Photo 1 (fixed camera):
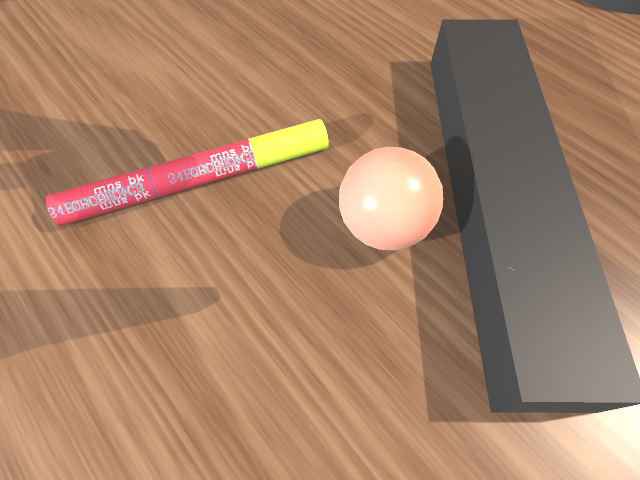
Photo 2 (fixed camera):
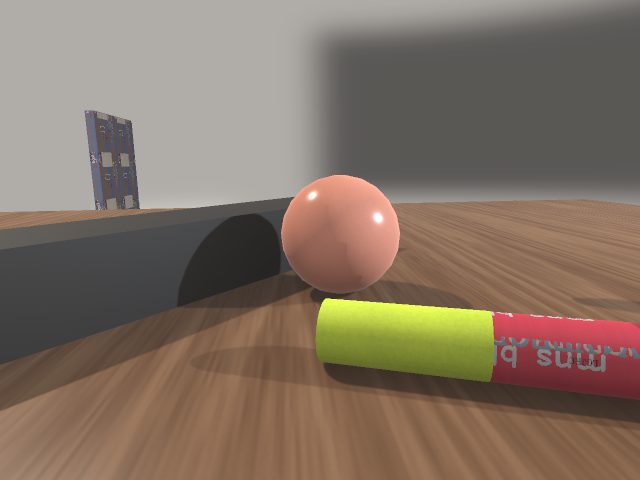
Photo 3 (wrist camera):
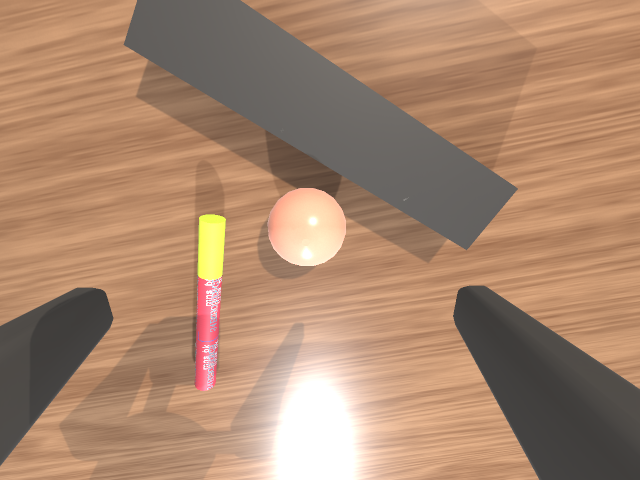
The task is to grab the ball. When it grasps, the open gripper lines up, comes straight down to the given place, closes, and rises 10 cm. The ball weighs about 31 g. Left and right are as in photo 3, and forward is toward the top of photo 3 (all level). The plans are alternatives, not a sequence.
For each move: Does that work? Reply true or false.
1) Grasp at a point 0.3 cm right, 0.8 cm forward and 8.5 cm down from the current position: false
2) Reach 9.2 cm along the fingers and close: false
